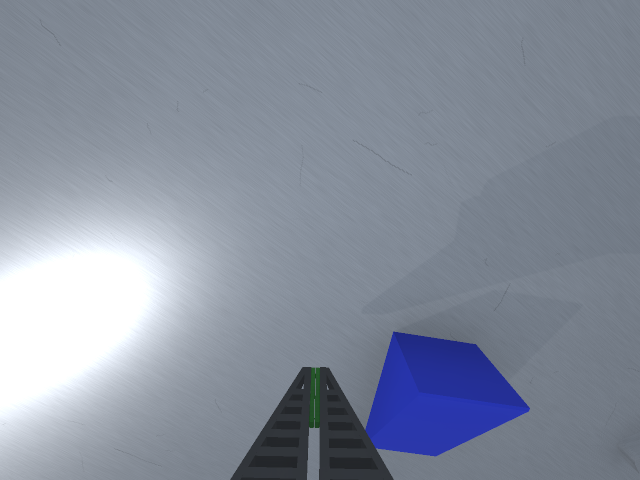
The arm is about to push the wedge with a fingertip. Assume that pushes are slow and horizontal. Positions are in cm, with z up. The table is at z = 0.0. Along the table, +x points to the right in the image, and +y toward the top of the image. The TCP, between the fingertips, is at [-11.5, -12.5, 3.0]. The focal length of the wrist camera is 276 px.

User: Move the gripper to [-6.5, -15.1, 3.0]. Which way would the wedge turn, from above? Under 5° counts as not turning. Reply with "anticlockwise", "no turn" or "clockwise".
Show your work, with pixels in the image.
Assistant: The push goes from [315, 370] to [405, 409].
In the image, it goes mostly right.
The center of mass is at [430, 400]. Projected to the push's height, it's at [439, 420].
The push's line passes through the center of mass.
Pushing right, through the center of mass, slides it with almost no turn.
Answer: no turn
